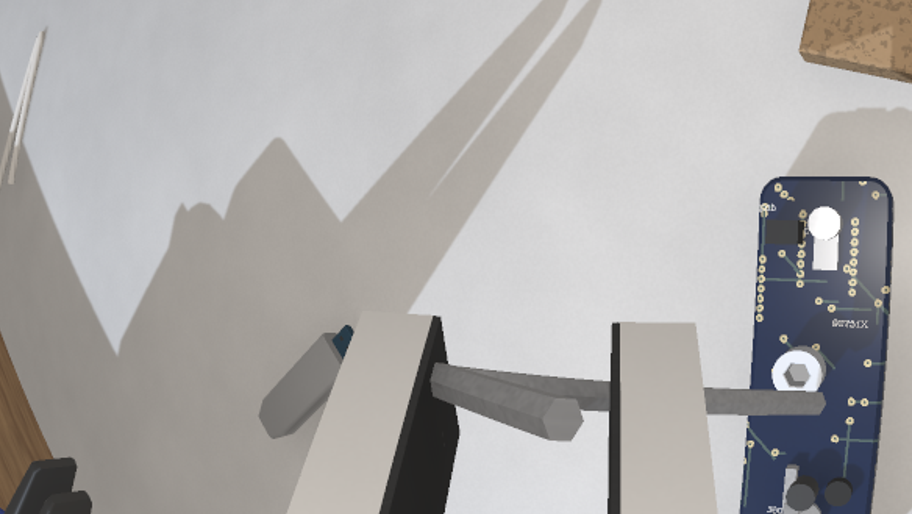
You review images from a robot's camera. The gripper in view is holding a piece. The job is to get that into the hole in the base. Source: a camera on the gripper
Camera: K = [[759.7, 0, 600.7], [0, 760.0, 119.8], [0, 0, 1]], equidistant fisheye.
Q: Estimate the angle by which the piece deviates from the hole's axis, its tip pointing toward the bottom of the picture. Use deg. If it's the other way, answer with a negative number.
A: 10

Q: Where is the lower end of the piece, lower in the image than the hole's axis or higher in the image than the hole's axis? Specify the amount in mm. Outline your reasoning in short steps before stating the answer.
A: Tip at (816, 402), hole at (796, 375)
Gap along the axis ≈ 3.1 mm
Pushed straight in, it lands at (818, 399)
Its miss has a component of 23.8 px toward the bottom of the picture
Scale that way ≈ 5.31 px/mm
Offset = 23.8 / 5.31 = 4.5 mm
Answer: Lower, 4.5 mm

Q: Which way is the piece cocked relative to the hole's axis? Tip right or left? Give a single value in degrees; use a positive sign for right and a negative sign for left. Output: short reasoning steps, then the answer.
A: Tip at (816, 402)
50 mm back along its center line: (590, 395)
If it were straight, that would be at (761, 487)
The difference has a component of 190.3 px left
At about 7.67 px/mm, that's 190.3 / 7.67 = 24.8 mm
Its back end leans asin(24.8 / 50) = 30° that way, so its tip points right
Answer: 30

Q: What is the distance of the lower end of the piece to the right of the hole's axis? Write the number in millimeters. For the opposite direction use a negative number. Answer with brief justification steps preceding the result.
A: Tip at (816, 402), hole at (796, 375)
Gap along the axis ≈ 3.1 mm
Pushed straight in, it lands at (818, 399)
Its miss has a component of 22.4 px right
Scale that way ≈ 5.39 px/mm
Offset = 22.4 / 5.39 = 4.2 mm
Answer: 4.2

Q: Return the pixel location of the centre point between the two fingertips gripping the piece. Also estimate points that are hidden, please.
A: (529, 382)

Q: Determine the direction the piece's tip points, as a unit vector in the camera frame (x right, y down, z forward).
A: [0.79, 0.27, 0.55]
